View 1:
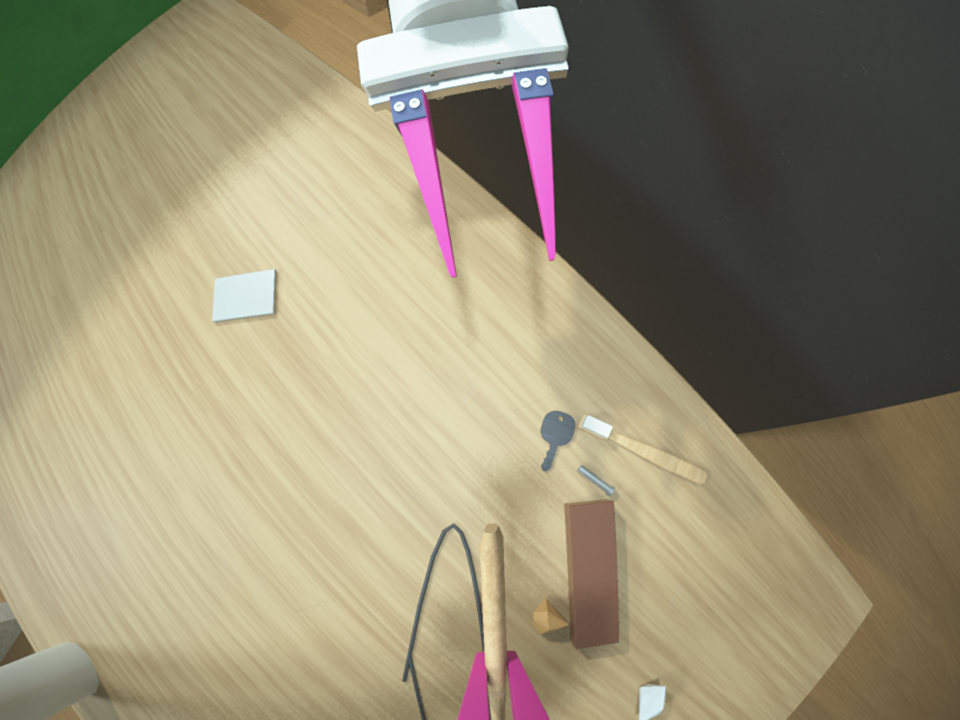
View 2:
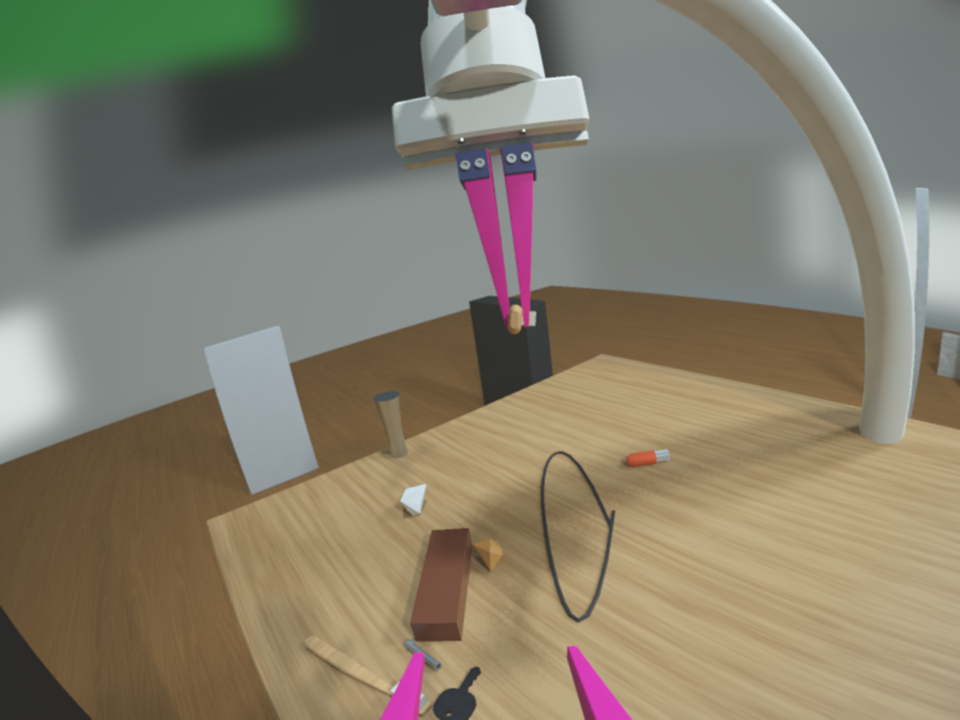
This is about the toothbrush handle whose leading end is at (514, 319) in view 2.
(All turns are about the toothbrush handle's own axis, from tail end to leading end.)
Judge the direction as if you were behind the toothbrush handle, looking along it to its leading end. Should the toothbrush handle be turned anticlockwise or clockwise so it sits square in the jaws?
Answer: clockwise

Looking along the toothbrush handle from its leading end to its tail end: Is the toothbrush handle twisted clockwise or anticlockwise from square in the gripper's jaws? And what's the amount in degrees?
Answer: 11 degrees clockwise

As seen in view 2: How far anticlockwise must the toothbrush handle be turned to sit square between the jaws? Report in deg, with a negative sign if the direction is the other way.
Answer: 11

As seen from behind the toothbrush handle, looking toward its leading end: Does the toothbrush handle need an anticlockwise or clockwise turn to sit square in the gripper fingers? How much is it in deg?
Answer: 11 degrees clockwise
